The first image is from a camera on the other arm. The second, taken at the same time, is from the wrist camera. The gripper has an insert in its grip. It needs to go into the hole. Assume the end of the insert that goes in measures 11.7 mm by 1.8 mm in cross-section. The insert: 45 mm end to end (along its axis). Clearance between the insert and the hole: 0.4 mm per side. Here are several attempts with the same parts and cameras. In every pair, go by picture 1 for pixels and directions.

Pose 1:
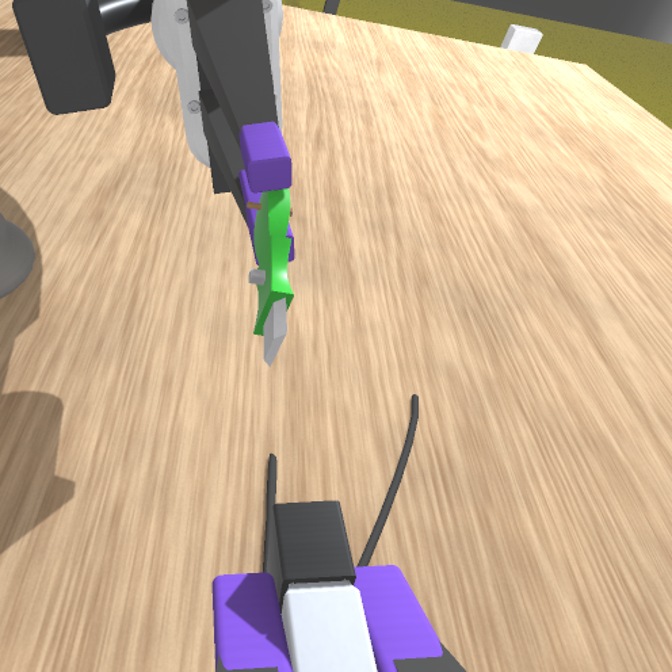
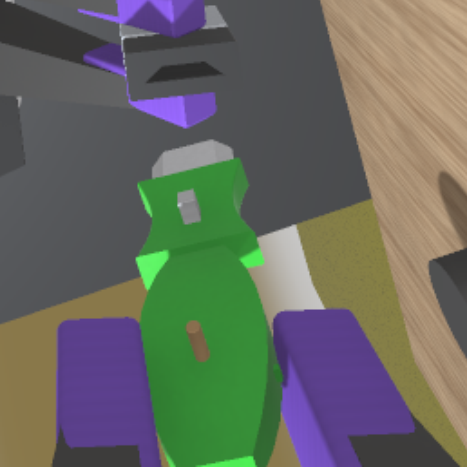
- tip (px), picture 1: (273, 350)
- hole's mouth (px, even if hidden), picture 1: (300, 537)

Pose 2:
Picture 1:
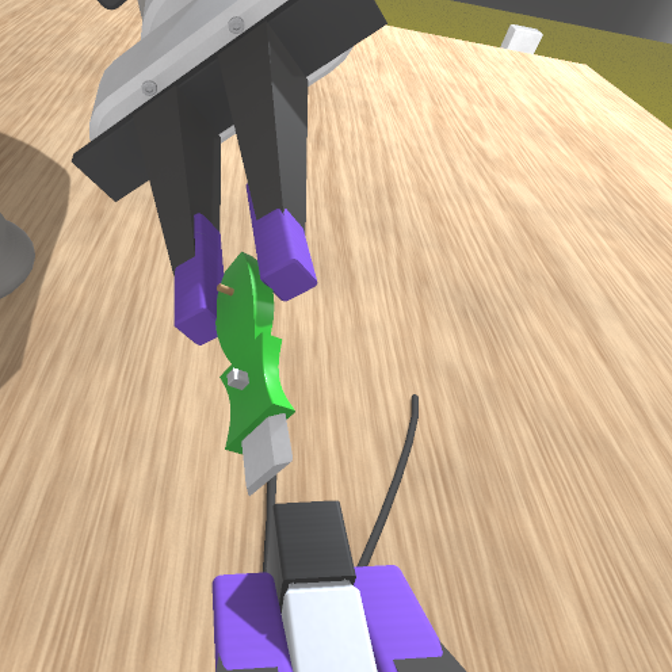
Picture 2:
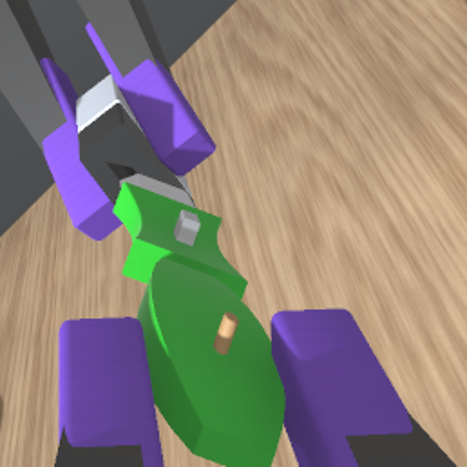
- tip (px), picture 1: (265, 478)
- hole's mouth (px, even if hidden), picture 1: (300, 537)
